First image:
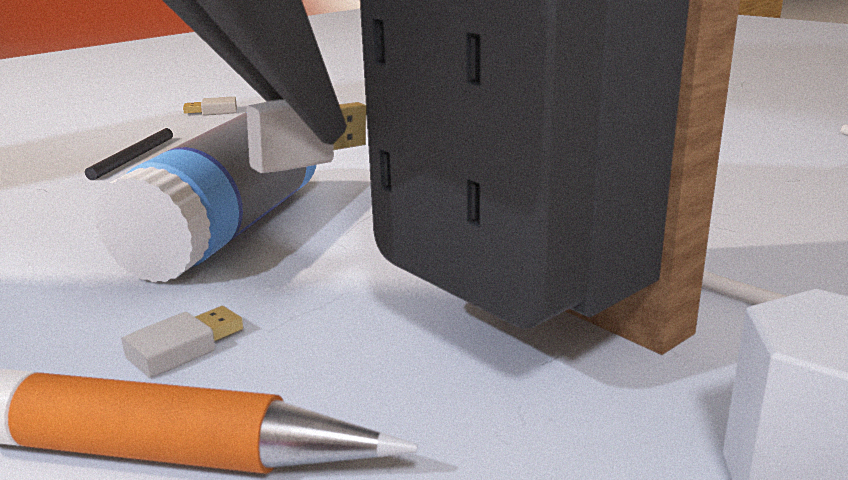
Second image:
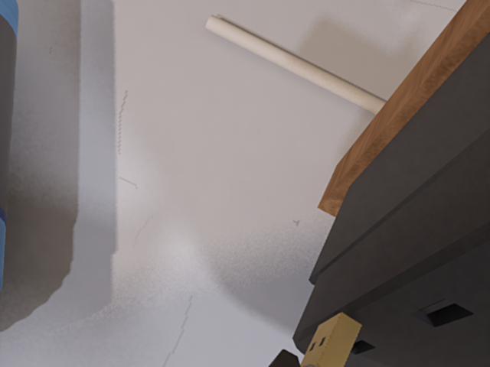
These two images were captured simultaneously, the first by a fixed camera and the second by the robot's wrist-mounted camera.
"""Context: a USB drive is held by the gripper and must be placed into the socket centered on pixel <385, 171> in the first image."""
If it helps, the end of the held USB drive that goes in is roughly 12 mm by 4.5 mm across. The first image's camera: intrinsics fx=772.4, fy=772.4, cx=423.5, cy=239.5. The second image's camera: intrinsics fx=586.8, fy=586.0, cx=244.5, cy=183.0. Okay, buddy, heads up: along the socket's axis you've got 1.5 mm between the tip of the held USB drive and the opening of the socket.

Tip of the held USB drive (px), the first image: (362, 123)
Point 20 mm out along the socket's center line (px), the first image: (328, 187)
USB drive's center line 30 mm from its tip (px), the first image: (268, 137)
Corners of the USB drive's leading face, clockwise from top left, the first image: (358, 101), (366, 104), (366, 145), (358, 141)
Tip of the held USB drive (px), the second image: (339, 324)
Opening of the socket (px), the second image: (355, 346)
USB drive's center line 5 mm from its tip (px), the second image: (329, 347)
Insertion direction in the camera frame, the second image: [0.43, -0.80, 0.43]
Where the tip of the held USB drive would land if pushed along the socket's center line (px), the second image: (342, 317)
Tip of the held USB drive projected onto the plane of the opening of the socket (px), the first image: (366, 122)
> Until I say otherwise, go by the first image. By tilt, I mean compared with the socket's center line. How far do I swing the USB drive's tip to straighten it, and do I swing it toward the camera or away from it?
2°, away from the camera
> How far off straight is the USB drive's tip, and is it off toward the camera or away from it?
2°, toward the camera
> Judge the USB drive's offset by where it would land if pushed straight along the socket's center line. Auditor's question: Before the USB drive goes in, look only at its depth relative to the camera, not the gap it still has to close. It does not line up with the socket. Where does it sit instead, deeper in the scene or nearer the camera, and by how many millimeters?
Deeper in the scene, 2.9 mm
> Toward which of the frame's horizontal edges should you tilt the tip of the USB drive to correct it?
Toward the top edge
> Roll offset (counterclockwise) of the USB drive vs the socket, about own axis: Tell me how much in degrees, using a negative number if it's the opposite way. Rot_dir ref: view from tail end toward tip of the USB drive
-2
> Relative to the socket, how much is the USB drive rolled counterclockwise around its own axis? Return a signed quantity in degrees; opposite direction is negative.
-2
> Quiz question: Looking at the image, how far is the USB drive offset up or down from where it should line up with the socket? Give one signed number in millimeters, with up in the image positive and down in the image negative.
+15.0 mm
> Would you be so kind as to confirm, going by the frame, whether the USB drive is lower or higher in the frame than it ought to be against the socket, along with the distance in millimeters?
Higher, 15.0 mm
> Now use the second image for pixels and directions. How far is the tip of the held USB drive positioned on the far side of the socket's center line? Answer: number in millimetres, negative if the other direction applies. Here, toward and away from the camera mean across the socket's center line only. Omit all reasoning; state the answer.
-14.7
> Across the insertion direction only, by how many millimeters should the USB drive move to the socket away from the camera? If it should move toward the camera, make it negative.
+14.7 mm
